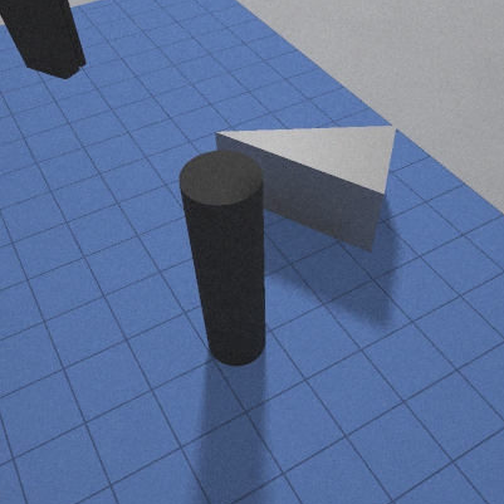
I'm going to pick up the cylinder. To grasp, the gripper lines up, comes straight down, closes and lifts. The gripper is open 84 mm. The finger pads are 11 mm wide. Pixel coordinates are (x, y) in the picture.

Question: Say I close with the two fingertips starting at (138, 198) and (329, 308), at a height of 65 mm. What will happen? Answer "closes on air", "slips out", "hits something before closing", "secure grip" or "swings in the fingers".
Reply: secure grip
